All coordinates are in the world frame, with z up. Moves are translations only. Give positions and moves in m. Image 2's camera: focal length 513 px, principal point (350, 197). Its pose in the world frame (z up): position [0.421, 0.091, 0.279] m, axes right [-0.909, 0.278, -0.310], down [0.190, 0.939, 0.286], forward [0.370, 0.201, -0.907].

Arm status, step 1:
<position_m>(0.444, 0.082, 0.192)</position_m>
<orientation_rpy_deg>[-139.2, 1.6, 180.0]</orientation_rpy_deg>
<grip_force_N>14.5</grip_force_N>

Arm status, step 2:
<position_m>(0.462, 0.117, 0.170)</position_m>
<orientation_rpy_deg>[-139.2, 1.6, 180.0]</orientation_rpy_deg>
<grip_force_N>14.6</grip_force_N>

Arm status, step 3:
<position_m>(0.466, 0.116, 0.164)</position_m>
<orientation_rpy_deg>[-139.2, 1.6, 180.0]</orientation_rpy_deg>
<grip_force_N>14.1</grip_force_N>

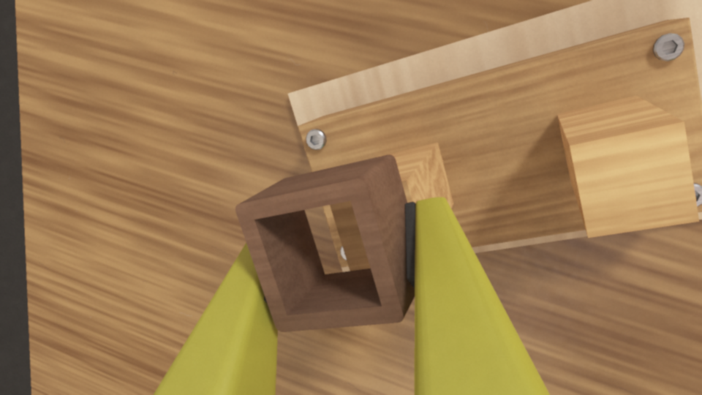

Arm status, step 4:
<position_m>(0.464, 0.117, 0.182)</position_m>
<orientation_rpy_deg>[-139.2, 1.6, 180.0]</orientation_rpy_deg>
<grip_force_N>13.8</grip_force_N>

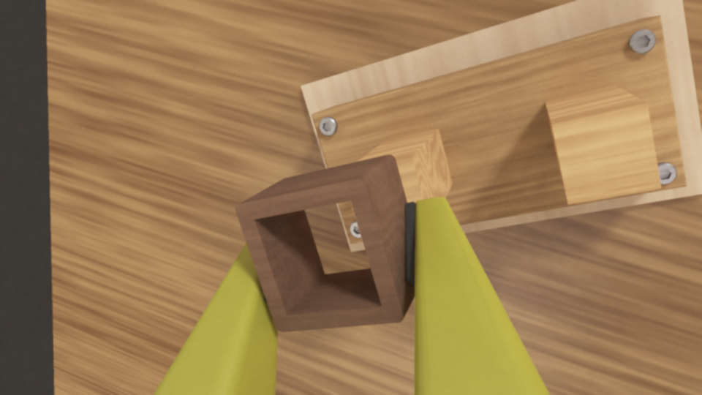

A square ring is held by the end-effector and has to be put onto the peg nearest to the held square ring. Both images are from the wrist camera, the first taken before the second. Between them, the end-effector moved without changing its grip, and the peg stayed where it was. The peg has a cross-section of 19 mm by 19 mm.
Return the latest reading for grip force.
13.8 N
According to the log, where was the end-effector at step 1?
(0.444, 0.082, 0.192)
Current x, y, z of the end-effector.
(0.464, 0.117, 0.182)
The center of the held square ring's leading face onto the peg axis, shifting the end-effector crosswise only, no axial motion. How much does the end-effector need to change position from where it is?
(-0.001, 0.001, 0.000)
